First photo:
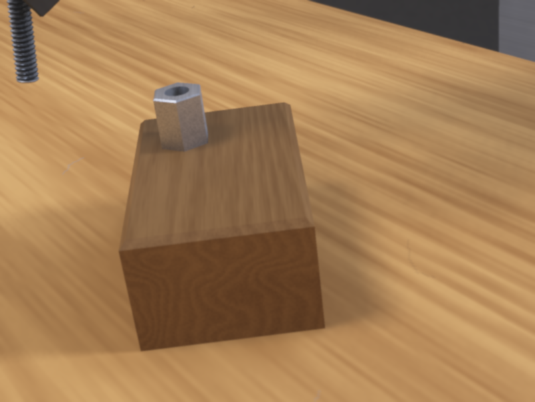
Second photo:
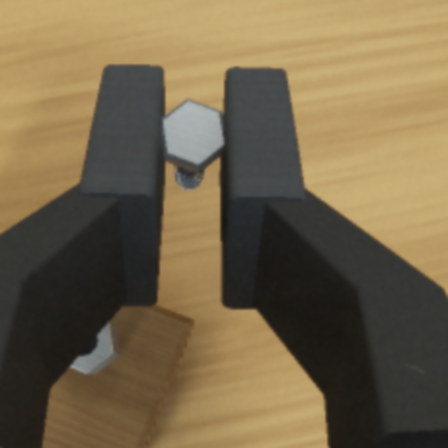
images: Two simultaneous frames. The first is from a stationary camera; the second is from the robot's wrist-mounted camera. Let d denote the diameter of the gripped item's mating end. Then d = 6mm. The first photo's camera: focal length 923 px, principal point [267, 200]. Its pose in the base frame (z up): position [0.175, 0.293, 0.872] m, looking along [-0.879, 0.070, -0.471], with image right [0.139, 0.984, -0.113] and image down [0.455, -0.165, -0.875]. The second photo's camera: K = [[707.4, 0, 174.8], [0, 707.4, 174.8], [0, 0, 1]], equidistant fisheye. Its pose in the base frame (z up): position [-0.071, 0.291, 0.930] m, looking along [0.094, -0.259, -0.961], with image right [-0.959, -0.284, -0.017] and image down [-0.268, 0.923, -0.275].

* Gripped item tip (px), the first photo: [27, 80]
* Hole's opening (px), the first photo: [176, 91]
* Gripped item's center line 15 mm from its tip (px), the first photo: [21, 23]
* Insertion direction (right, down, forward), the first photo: [0.11, 0.87, 0.47]
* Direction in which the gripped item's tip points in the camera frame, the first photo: [0.00, 0.91, 0.42]
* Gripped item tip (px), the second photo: [188, 175]
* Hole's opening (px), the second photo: [82, 340]
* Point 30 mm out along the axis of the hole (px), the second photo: [54, 331]
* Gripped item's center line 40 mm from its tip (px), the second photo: [193, 134]
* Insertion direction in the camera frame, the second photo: [0.02, 0.27, 0.96]
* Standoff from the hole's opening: 5.1 mm
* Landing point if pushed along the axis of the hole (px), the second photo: [188, 182]
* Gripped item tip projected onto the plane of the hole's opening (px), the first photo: [32, 98]
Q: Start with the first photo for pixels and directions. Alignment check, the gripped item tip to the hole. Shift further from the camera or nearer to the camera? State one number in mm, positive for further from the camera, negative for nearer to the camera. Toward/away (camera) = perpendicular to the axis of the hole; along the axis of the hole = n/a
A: -14.7
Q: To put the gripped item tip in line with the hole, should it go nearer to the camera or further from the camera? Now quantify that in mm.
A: Nearer, 14.7 mm
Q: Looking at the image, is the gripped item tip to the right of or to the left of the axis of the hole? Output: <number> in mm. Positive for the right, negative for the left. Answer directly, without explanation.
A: -36.6
